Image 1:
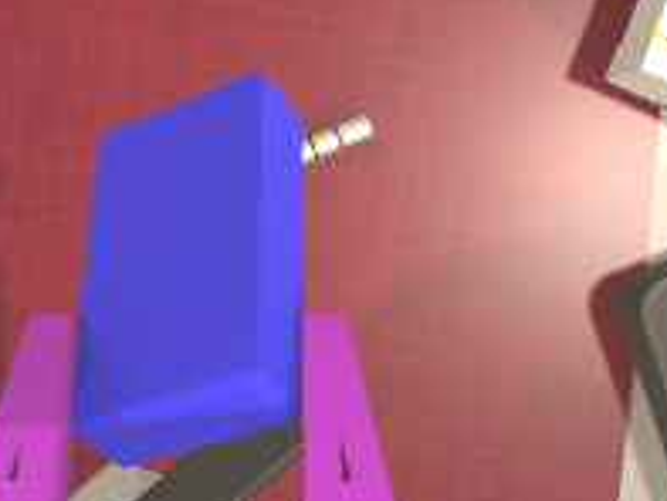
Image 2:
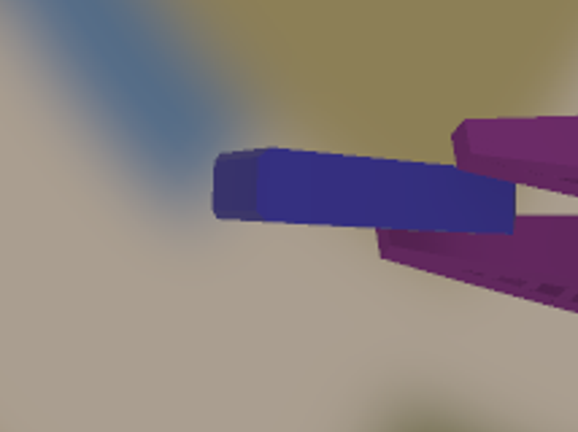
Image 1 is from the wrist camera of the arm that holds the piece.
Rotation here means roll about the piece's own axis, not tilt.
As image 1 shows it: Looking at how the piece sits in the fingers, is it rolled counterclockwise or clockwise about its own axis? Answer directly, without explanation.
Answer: Counterclockwise
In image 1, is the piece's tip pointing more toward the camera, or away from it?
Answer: Away
